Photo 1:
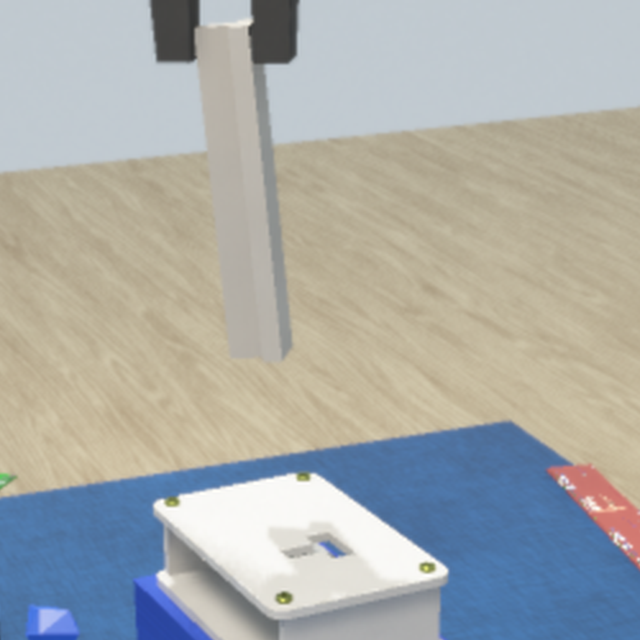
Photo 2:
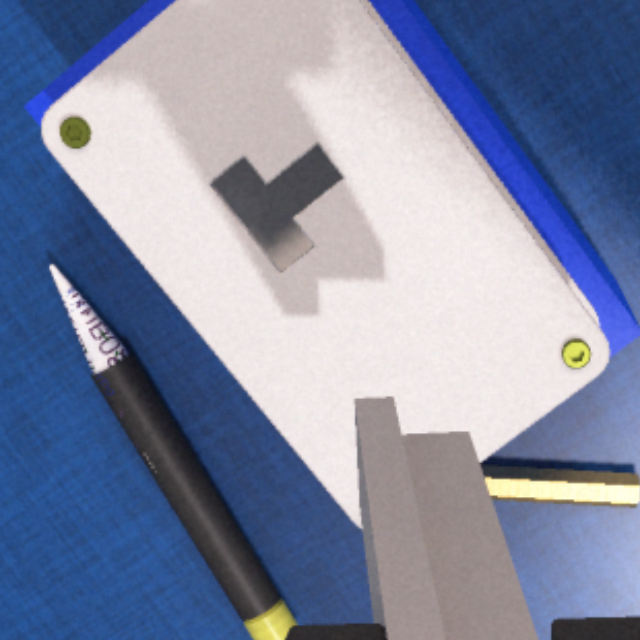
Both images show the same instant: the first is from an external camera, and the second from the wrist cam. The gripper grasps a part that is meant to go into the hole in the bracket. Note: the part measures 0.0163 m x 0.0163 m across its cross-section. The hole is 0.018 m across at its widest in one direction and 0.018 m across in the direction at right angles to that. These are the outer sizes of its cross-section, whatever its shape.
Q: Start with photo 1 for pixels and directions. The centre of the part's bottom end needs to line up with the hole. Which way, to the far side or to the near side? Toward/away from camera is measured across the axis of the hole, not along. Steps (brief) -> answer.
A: Leading end at (259, 355), hole at (313, 547)
Gap along the axis ≈ 45.7 mm
Pushed straight in, it lands at (264, 503)
Its miss has a component of 45.4 px to the far side
Scale that way ≈ 1.33 px/mm
Offset = 45.4 / 1.33 = 34.1 mm
Final answer: near side

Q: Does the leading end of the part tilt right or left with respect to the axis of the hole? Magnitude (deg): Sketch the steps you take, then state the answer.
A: Leading end at (259, 355)
50 mm back along its center line: (241, 181)
If it were straight, that would be at (254, 182)
The difference has a component of 13.5 px left
At about 3.61 px/mm, that's 13.5 / 3.61 = 3.7 mm
Its rear end leans asin(3.7 / 50) = 4° that way, so its leading end points right
Final answer: right, 4 degrees

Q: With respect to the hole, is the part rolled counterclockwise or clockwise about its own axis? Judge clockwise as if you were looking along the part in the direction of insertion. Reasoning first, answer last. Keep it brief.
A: Across its leading end, its midline runs from (231, 356) to (287, 353)
Matched to the hole, that would run from (233, 360) to (285, 349)
So it's rolled about 36° clockwise
Final answer: clockwise

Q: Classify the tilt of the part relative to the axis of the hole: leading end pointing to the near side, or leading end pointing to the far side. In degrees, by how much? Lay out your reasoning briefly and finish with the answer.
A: If it were straight, the part would be seen about 72° from end-on
It's seen about 76° from end-on
Its rear end leans 76 - 72 = 4° to the far side, so its leading end points to the near side
Final answer: near side, 4 degrees
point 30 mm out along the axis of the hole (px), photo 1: (311, 446)
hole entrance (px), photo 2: (287, 196)
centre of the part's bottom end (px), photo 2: (413, 450)
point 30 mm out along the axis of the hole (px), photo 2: (270, 222)
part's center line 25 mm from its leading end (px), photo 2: (425, 506)
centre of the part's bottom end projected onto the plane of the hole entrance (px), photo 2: (418, 380)

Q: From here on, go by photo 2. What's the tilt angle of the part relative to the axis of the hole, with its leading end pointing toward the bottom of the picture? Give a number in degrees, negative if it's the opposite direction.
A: -2

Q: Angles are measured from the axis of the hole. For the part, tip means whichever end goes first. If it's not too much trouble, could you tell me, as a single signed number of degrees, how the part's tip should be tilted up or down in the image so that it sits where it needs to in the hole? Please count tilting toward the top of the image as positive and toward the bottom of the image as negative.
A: -2°
